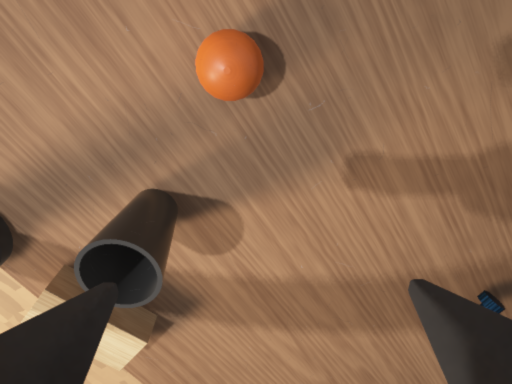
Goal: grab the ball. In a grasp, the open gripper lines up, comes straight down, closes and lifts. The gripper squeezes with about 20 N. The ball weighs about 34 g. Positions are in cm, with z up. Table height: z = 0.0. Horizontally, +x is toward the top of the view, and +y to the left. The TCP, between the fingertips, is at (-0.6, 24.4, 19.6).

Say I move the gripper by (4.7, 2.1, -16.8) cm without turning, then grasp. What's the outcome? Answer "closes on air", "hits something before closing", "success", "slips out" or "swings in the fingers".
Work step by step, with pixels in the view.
Open fingertips: (165, 67) and (296, 64)
Their height above the table: 2.9 cm
Way in: clear.
The fingers overlap it by 1.9 cm from their tips.
Width at the pads: 4.5 cm
Once gripped, the pads press on it about 10° from head-on.
Weight: about 34 g
Center of mass: (229, 66), 0.1 cm horizontally from the middle of where it's gripped
The pads can hold that.
Answer: success
